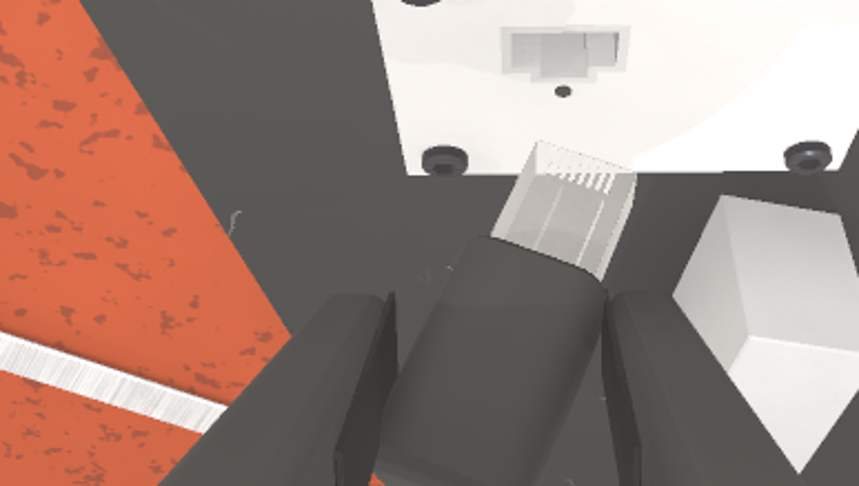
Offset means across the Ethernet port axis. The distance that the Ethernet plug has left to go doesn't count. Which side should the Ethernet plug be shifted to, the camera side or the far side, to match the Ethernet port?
The camera side, 4.6 mm.

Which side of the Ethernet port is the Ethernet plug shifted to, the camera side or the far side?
The far side, 4.6 mm.

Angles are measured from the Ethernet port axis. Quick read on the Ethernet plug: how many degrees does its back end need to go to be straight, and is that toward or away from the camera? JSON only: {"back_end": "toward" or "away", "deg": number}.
{"back_end": "away", "deg": 8}

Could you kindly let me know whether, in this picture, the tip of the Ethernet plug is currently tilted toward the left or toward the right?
The tip is tilted toward the right.

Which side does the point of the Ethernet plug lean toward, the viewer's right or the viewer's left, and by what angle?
The viewer's right, 22°

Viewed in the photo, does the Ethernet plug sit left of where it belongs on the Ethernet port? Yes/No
No

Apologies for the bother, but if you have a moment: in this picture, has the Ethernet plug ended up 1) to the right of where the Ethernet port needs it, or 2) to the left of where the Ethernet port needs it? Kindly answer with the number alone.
1
